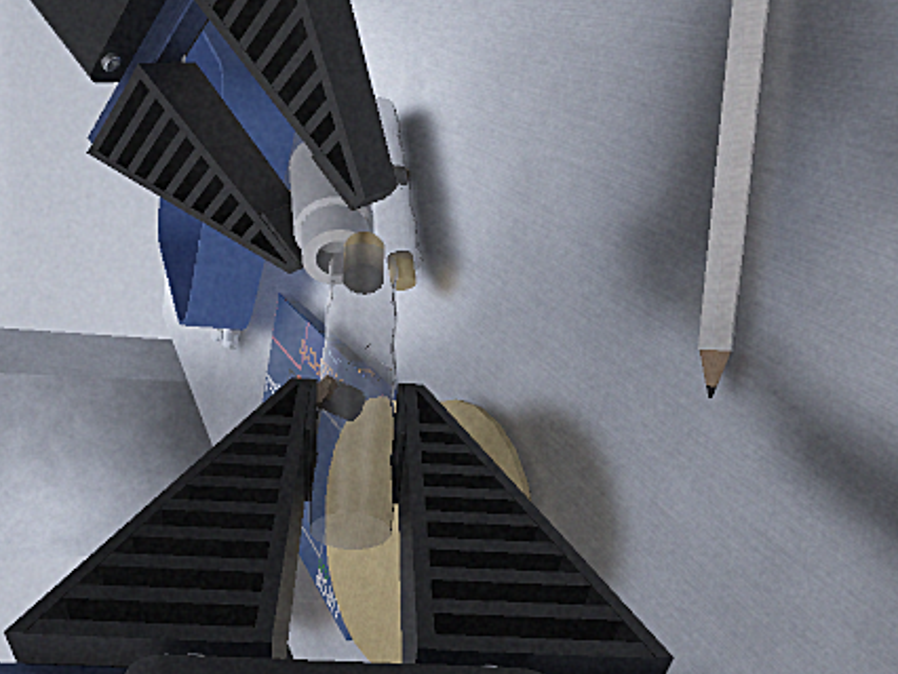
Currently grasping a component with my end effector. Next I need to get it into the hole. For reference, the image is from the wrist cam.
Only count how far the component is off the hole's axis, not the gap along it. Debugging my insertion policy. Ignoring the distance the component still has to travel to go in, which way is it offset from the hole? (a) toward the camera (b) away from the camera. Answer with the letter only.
a

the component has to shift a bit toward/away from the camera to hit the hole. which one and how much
away, 3 mm

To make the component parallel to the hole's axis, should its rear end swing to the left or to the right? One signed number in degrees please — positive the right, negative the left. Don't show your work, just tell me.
8

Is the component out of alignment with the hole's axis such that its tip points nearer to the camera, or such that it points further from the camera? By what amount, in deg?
1° further
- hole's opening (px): (337, 258)
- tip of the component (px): (364, 246)
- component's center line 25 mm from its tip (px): (360, 323)
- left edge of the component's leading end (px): (345, 247)
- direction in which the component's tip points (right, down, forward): [0.02, -0.83, 0.56]
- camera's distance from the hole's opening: 18.0 cm
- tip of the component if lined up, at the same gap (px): (338, 260)
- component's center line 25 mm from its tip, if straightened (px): (376, 322)
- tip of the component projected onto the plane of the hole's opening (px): (364, 244)
